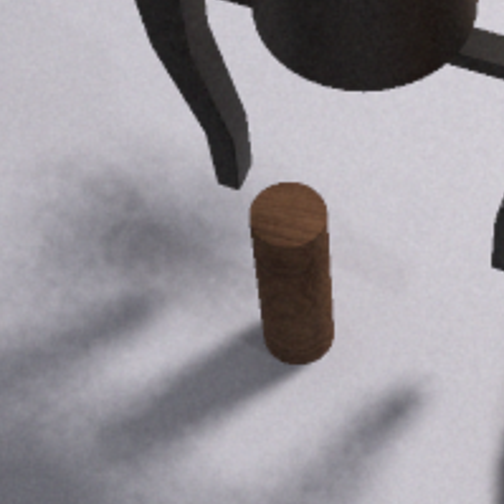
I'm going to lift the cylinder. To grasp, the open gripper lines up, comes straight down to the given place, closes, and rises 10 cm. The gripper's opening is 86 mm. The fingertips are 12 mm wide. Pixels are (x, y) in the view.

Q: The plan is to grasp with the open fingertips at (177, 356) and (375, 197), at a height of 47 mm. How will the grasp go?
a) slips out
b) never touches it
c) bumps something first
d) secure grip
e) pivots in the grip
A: d
